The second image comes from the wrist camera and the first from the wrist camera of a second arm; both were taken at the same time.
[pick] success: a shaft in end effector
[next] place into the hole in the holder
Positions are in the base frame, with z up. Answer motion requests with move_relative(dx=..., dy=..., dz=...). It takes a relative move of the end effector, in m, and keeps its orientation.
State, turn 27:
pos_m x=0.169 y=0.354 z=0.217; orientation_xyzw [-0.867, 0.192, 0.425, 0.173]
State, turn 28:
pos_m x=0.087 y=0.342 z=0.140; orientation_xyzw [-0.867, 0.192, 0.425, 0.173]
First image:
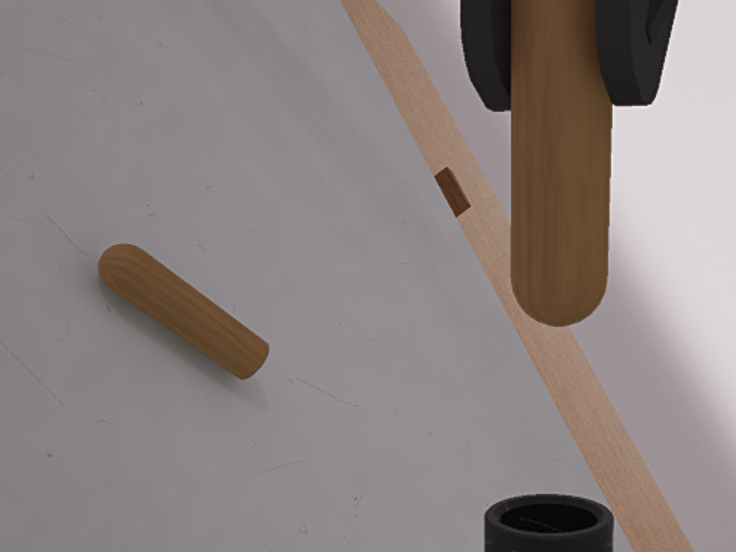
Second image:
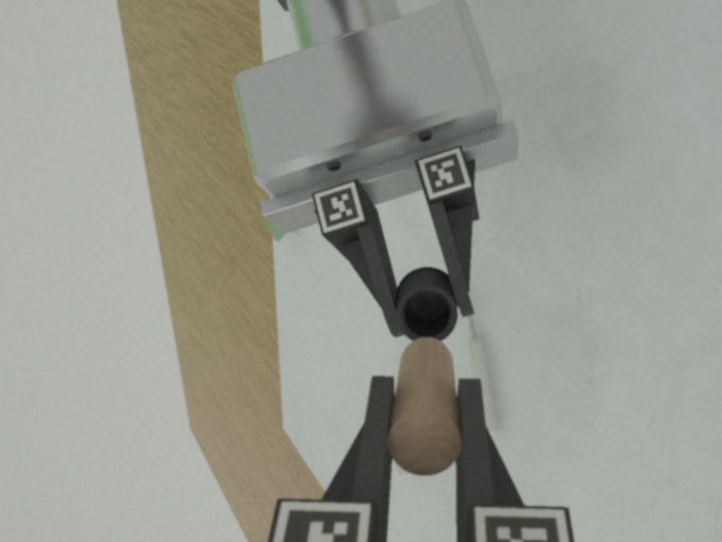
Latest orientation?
[-0.867, 0.192, 0.425, 0.173]
